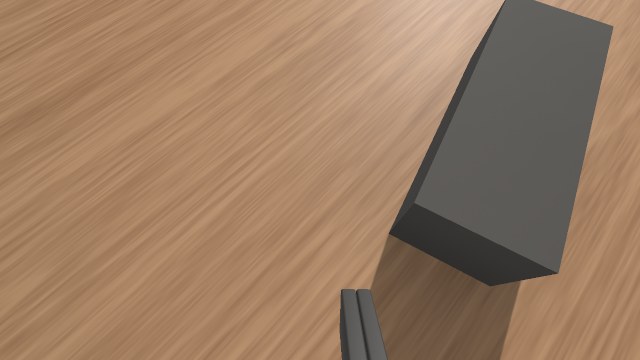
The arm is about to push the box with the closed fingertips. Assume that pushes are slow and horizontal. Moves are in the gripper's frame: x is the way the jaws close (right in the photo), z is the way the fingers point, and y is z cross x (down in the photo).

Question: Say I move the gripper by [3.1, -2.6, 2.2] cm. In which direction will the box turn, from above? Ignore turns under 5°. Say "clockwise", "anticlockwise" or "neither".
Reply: neither

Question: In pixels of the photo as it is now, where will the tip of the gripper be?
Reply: [448, 193]

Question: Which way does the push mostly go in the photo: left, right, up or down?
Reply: up

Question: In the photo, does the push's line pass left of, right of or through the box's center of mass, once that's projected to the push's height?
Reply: Through it

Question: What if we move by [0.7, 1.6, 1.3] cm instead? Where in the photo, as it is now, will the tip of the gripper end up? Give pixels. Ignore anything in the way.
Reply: [370, 323]

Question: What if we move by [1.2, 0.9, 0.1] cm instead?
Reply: [395, 333]

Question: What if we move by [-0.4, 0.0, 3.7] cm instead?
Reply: [334, 243]

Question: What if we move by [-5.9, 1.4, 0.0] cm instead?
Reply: [144, 348]
